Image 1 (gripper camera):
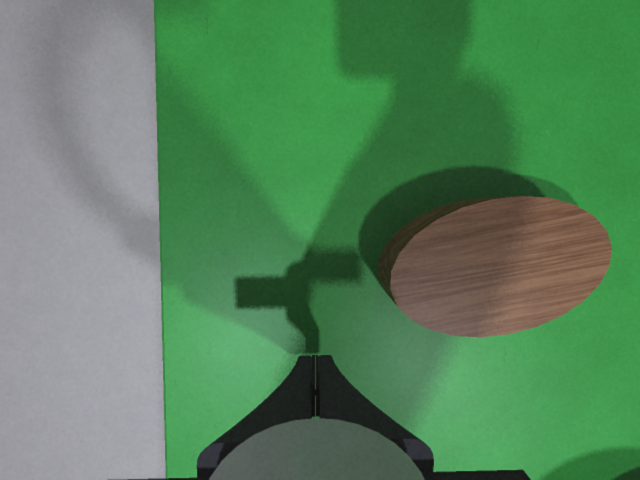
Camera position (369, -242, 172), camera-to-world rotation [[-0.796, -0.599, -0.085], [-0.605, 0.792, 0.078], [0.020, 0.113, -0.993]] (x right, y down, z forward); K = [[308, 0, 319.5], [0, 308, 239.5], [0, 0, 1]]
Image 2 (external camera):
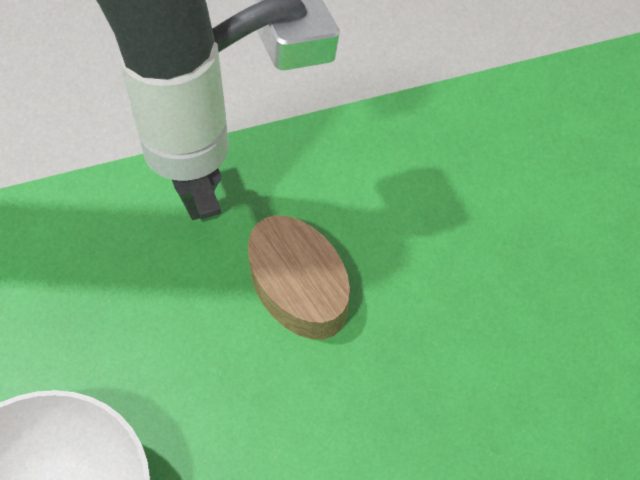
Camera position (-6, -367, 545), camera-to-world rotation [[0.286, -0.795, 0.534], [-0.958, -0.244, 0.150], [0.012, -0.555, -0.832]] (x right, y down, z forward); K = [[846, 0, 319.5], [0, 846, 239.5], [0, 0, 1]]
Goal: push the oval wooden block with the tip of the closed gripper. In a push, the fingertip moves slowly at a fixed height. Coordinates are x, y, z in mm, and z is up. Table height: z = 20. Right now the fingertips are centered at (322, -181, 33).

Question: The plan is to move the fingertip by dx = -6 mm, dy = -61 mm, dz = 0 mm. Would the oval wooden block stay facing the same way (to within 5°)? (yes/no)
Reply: no
